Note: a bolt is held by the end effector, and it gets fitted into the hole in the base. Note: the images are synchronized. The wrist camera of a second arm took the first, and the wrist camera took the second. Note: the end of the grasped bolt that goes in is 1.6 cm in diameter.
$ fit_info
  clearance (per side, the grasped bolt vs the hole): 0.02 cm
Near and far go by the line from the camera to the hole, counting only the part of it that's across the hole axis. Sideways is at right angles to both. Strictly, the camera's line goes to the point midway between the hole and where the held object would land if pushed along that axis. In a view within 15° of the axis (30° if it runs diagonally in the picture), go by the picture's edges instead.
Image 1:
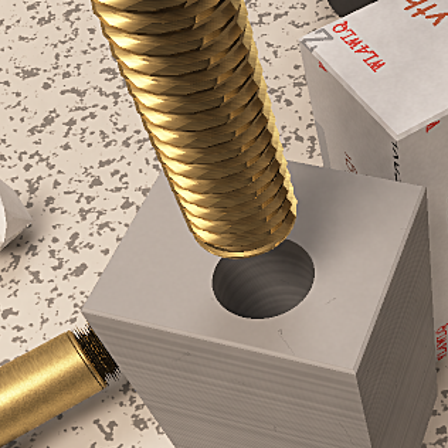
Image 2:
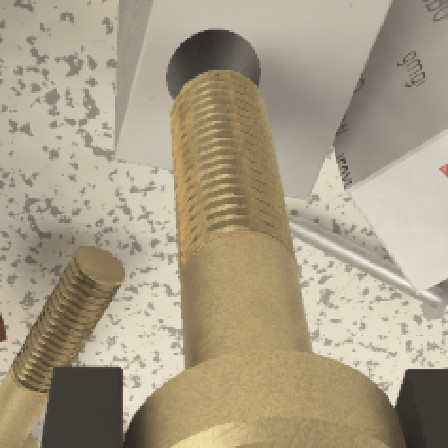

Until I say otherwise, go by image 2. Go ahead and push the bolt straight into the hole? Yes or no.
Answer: Yes. It's lined up and straight, so push it straight in.
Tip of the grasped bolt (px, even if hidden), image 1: (244, 218)
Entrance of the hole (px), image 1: (263, 276)
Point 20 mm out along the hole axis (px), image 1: (232, 186)
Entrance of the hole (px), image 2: (213, 76)
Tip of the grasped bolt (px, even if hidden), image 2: (218, 113)
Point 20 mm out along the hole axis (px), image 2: (220, 132)
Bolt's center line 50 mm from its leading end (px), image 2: (240, 297)
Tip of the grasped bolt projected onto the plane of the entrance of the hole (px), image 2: (213, 76)
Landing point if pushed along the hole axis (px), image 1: (264, 276)
